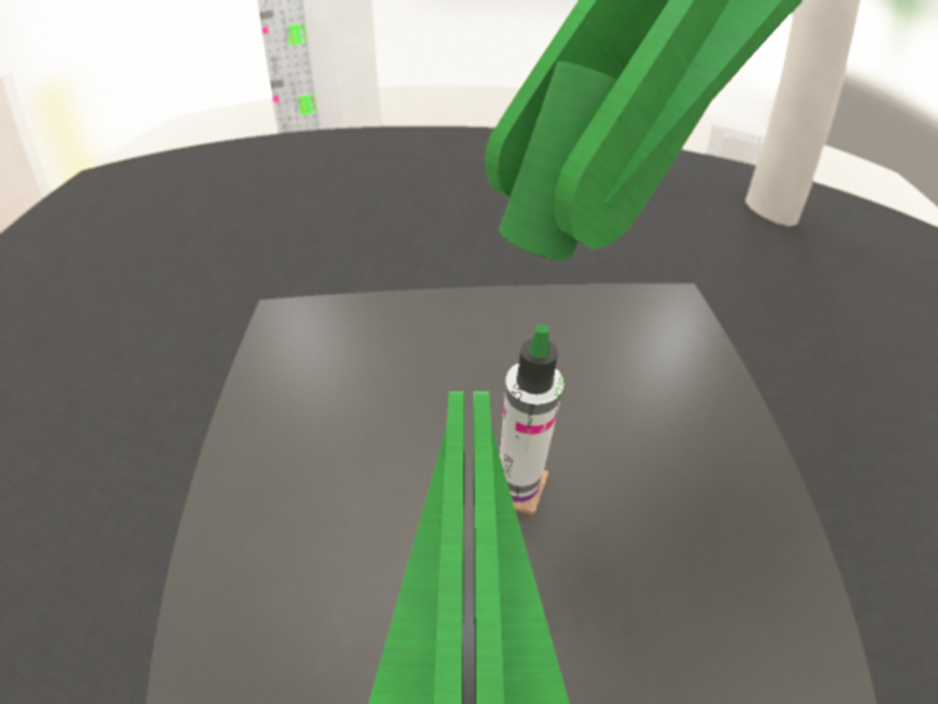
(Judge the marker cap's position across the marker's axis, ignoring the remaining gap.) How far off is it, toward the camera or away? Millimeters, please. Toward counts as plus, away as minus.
+15 mm
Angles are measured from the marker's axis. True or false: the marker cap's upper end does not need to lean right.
true
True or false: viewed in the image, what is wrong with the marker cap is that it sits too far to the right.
False
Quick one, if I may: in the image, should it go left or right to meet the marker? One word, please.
right
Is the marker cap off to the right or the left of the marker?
It's off to the left.
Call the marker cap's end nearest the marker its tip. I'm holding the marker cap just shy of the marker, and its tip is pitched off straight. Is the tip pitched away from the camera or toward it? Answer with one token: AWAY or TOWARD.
TOWARD
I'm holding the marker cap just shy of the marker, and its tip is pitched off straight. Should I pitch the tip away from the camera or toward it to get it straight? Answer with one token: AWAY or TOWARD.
AWAY
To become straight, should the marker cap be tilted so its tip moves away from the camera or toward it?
It should be tilted so its tip moves away from the camera.
